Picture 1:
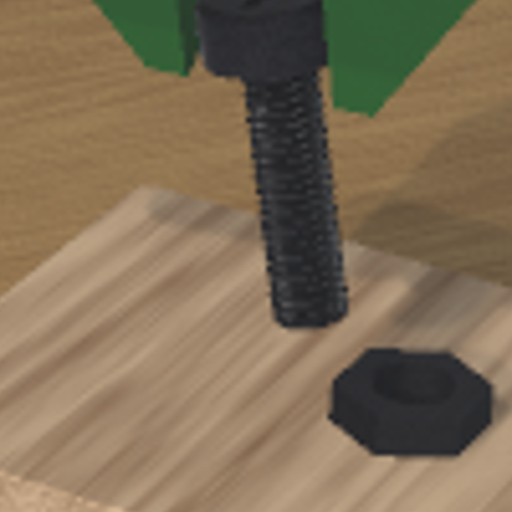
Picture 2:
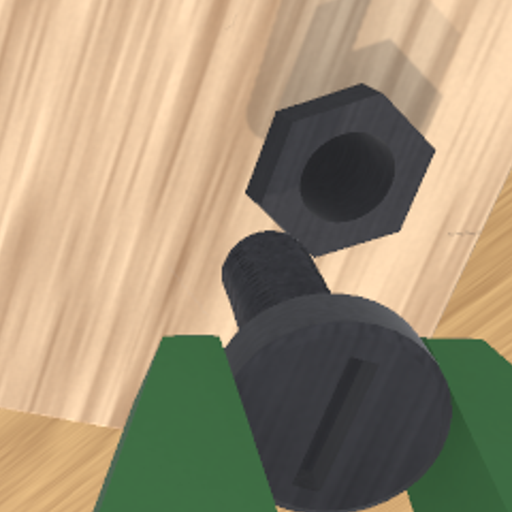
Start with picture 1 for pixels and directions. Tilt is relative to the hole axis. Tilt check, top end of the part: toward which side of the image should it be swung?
Right

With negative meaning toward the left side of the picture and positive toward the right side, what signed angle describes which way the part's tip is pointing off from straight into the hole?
+11°

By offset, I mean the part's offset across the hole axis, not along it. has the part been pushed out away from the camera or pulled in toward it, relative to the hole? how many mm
pulled in toward the camera, 5.0 mm

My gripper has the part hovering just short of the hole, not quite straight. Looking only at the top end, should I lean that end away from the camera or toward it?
Toward the camera.

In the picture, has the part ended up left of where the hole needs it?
Yes

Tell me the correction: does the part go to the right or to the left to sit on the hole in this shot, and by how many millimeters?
To the right, 13.8 millimeters

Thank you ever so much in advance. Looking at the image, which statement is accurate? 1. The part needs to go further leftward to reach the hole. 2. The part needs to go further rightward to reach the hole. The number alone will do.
2
